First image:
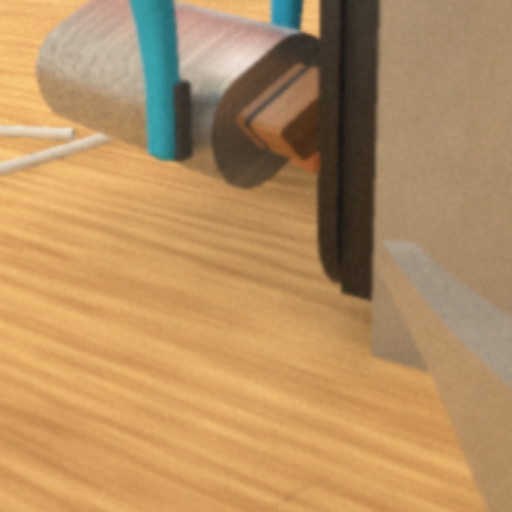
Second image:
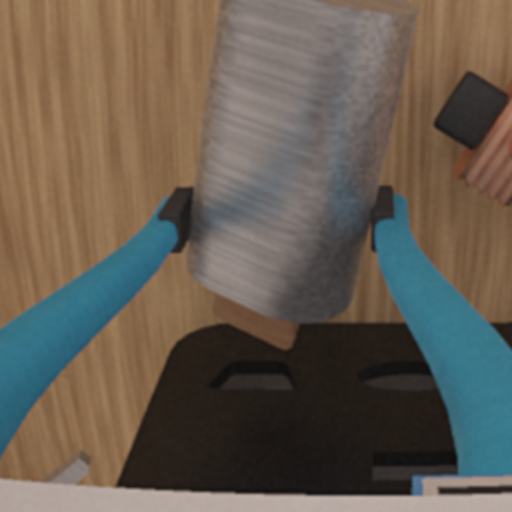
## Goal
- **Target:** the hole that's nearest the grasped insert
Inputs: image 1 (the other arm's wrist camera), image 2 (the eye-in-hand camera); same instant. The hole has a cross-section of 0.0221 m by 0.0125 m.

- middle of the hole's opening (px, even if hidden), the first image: [378, 148]
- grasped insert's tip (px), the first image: [317, 124]
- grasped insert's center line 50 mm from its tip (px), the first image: [166, 76]
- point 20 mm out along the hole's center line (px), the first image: [294, 134]
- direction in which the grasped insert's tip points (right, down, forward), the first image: [0.67, 0.26, -0.69]
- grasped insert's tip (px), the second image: [262, 322]
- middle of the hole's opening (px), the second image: [255, 374]
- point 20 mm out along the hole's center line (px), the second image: [248, 303]
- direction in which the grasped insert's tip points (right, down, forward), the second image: [-0.21, 0.86, 0.46]
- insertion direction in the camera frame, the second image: [-0.01, 0.90, 0.43]
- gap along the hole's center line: 16.2 mm
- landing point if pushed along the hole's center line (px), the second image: [267, 379]
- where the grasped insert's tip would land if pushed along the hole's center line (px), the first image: [385, 135]
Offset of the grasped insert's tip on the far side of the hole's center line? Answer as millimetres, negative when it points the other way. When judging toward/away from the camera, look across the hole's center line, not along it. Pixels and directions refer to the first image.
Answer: 2.4
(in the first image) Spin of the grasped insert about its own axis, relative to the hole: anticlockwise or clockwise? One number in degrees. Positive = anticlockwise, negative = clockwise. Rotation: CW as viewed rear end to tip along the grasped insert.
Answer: -25
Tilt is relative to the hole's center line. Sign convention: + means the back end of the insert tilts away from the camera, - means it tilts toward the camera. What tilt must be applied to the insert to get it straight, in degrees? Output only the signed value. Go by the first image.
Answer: -10
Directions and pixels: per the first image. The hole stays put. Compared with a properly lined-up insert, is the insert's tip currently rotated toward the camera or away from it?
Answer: The tip is rotated 10° toward the camera.
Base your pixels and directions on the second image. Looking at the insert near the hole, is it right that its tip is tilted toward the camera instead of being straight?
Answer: No
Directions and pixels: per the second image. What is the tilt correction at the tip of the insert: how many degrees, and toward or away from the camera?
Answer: 5° toward the camera
